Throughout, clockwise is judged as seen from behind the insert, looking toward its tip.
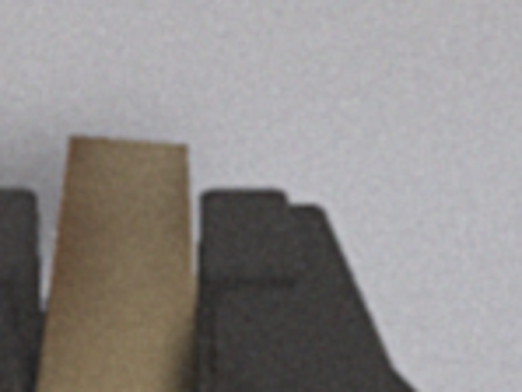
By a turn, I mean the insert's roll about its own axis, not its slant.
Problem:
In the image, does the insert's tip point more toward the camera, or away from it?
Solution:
away
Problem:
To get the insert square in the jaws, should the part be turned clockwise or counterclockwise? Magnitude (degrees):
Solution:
counterclockwise, 5 deg
